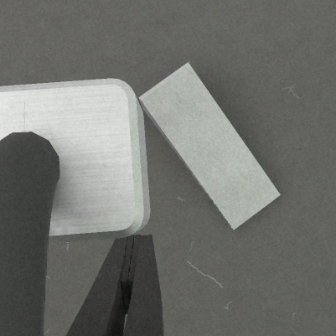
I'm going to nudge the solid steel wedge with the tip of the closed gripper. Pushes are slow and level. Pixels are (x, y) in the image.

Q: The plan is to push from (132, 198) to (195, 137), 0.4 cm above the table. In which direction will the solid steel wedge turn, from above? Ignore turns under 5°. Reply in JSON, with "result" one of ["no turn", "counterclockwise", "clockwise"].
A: {"result": "no turn"}
